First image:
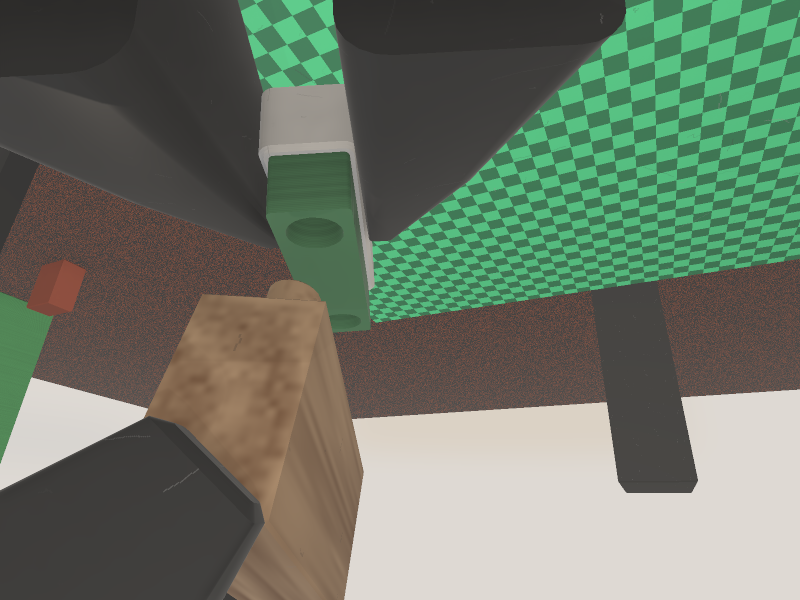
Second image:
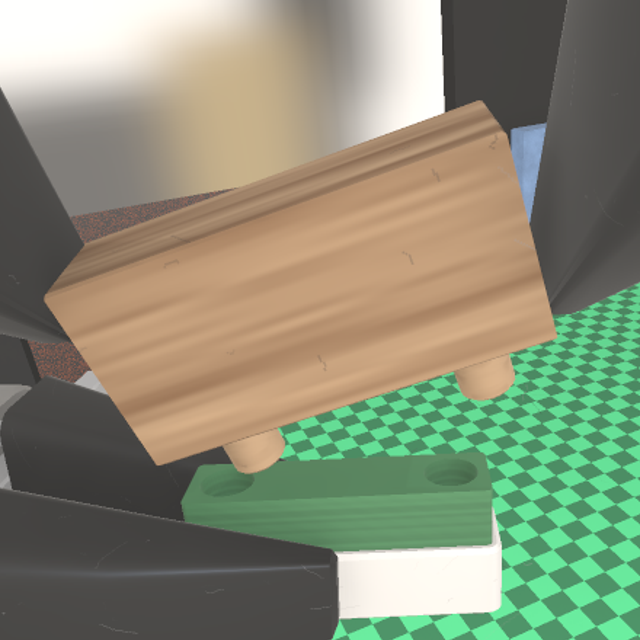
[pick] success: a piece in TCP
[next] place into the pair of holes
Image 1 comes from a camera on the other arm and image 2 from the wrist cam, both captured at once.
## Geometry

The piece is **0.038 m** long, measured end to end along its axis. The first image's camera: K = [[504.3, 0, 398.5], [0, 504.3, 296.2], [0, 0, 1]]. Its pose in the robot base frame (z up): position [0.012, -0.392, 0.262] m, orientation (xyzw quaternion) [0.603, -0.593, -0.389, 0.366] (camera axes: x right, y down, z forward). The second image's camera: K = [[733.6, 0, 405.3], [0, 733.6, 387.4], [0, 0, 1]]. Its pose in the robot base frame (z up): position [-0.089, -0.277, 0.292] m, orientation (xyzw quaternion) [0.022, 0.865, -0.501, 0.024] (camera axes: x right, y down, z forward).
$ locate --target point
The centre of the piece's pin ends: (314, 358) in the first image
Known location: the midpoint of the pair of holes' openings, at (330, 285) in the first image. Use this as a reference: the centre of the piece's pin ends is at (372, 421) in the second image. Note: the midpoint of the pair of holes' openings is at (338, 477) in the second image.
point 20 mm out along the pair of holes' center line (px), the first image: (332, 388)
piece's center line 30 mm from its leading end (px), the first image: (272, 520)
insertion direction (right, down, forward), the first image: [-0.07, -0.91, 0.41]
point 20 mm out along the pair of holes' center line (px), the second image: (328, 366)
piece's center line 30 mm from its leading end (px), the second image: (296, 252)
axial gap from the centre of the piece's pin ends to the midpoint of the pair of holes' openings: 1.21 cm
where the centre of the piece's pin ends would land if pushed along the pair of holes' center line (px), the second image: (377, 488)
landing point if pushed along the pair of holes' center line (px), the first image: (314, 301)
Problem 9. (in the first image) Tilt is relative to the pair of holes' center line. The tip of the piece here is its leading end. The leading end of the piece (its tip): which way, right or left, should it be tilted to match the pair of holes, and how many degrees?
Left, 12°
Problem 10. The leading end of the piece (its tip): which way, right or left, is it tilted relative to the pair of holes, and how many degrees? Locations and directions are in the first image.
Right, 12°
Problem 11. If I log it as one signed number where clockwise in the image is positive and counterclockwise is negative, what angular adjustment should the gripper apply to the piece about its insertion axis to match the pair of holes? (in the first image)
2°
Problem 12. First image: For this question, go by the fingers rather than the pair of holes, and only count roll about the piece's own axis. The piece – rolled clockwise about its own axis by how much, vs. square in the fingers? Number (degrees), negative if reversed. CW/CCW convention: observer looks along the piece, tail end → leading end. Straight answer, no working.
-1
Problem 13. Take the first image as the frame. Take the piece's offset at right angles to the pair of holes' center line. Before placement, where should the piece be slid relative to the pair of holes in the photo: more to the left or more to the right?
It should be slid more to the right.
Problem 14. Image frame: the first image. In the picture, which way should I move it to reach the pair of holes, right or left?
right
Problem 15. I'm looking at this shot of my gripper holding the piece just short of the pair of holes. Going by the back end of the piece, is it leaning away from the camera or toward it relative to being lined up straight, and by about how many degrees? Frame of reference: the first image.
Toward the camera, 15°
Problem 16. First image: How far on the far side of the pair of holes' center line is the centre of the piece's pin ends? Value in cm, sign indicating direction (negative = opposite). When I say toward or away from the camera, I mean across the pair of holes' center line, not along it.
0.72
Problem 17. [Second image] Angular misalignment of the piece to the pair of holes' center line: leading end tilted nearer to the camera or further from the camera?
further
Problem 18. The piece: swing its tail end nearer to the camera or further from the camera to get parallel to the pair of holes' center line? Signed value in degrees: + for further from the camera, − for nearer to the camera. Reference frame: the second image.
9
